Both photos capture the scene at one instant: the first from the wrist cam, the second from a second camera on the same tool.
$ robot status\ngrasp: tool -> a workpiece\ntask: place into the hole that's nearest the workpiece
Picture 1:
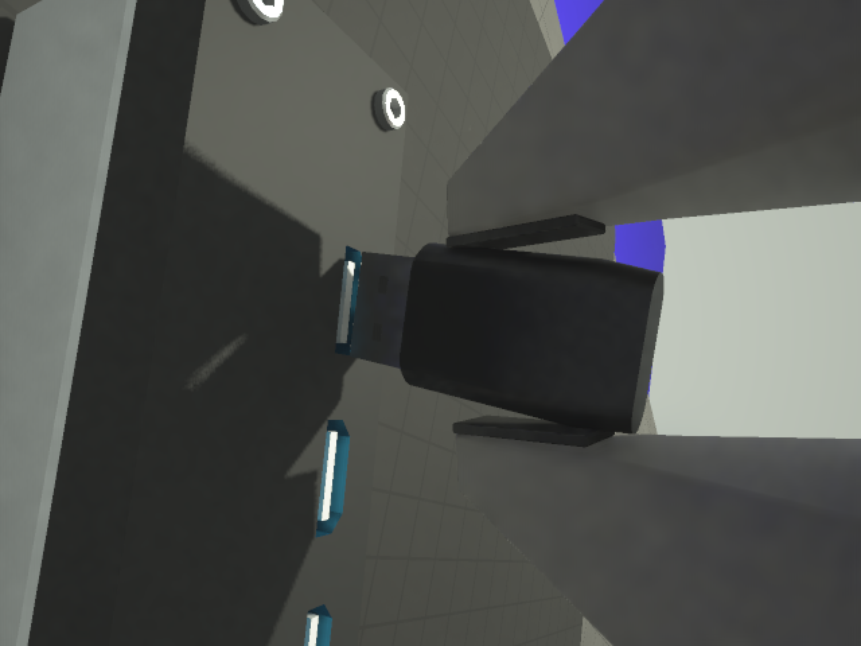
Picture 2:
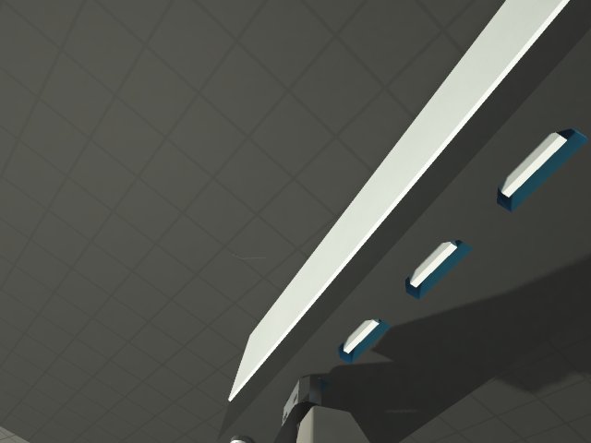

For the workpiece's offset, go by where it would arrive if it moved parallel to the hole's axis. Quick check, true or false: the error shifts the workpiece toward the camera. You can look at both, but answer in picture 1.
False
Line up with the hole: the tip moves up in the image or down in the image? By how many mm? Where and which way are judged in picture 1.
Up, 0.4 mm
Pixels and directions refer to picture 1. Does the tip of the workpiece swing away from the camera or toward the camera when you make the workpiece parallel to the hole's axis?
Toward
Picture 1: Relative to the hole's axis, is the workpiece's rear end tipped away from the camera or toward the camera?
Toward
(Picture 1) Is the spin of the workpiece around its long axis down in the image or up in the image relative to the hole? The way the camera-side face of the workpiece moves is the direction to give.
Down
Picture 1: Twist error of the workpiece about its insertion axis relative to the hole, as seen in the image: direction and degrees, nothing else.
counterclockwise 9°
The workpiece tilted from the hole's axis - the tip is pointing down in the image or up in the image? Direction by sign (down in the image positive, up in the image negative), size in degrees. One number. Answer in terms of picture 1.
-9
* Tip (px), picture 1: x=365, y=304
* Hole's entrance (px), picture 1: x=352, y=301
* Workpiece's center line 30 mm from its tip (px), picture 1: x=581, y=342
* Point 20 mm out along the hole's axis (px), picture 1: x=488, y=298
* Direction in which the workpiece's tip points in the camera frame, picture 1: [-0.84, -0.15, 0.52]
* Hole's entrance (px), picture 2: x=305, y=394
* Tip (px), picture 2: x=300, y=396
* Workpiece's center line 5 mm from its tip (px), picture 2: x=299, y=413
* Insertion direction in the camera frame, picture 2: [0.15, -0.48, 0.86]
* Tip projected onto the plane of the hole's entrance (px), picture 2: x=301, y=391
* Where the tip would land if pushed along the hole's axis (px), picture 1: x=357, y=304
